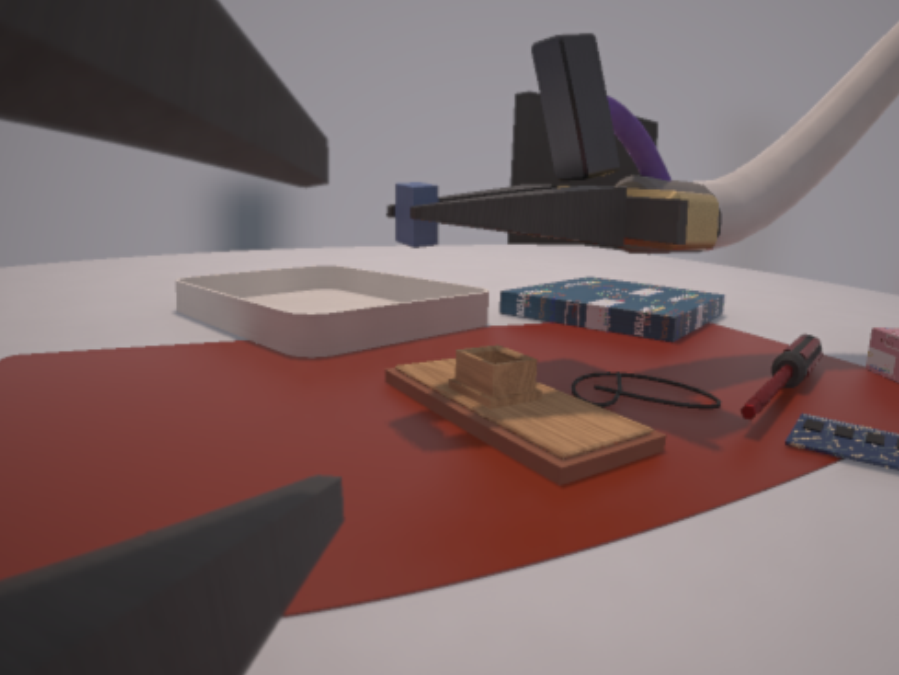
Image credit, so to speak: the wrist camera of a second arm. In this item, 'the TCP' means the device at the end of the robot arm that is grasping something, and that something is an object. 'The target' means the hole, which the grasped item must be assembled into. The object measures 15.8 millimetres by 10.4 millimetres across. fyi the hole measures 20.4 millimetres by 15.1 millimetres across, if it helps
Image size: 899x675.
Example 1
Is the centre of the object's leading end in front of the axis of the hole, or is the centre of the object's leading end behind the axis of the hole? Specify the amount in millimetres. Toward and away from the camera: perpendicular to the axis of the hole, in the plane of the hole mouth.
Can't tell exactly from this view: probably between 5.0 mm in front and 7.0 mm behind. A closer look or another angle would help.

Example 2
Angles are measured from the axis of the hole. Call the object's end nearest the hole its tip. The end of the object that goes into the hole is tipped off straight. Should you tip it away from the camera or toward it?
toward

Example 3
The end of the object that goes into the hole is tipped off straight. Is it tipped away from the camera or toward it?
away

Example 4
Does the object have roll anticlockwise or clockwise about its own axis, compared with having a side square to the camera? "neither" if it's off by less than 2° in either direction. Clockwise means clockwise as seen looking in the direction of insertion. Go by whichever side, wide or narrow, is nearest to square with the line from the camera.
Anticlockwise

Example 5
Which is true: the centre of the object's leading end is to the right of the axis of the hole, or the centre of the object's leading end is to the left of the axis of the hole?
Left

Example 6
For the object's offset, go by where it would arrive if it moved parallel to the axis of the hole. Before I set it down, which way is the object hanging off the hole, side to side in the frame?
Left

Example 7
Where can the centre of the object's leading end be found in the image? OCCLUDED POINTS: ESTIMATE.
(416, 243)

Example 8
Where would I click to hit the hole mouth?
(495, 354)

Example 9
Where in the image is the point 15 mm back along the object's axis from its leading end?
(416, 205)

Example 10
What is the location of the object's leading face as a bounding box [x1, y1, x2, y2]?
[395, 238, 438, 248]

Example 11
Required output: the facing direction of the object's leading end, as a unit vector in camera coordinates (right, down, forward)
[-0.03, 0.94, 0.35]

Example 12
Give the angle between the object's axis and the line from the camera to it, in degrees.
79

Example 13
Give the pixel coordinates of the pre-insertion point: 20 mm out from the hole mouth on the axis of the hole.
(498, 304)

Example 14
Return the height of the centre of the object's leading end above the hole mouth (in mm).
42.4

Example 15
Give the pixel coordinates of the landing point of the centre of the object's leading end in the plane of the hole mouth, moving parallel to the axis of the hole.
(413, 349)

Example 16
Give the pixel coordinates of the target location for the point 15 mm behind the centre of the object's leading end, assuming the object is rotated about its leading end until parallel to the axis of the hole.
(417, 205)
